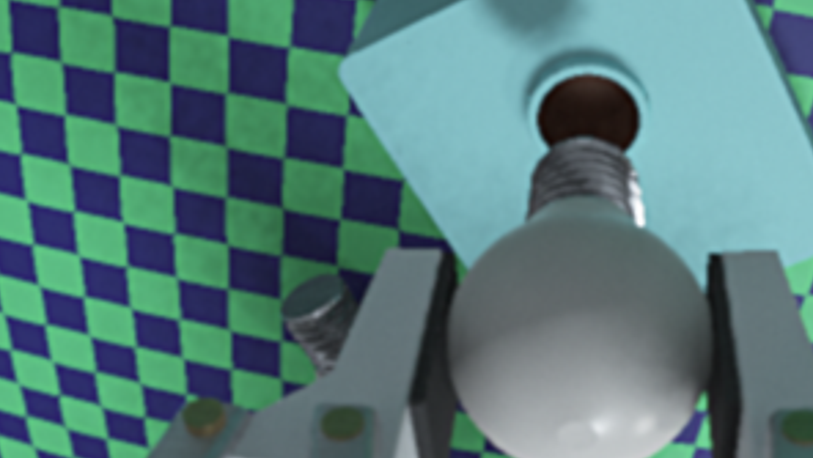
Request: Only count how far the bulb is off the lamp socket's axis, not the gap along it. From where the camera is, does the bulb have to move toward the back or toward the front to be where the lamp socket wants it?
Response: back
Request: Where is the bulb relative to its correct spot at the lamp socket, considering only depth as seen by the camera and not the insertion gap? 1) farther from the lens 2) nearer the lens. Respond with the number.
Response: 2
